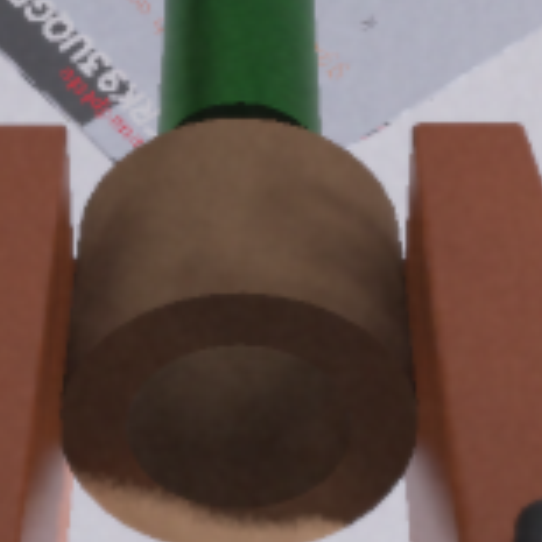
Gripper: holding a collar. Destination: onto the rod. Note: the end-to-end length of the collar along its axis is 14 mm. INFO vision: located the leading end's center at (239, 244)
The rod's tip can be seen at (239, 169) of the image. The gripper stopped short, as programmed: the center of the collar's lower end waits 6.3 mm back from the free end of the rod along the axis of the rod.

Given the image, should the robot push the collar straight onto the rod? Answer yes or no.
Yes. It's lined up and straight, so push it straight on.
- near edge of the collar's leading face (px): (239, 115)
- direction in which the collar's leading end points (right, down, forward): [-0.01, -0.51, 0.86]
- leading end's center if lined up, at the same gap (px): (239, 243)
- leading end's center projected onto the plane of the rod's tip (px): (239, 170)
